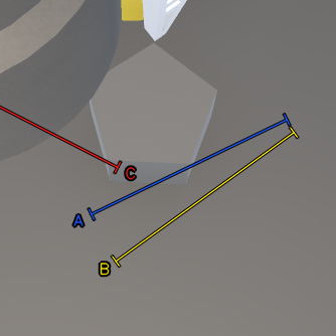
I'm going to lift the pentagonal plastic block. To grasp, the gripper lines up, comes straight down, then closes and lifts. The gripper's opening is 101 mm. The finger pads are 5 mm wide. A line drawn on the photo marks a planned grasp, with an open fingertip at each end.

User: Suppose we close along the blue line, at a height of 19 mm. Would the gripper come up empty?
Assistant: Yes.
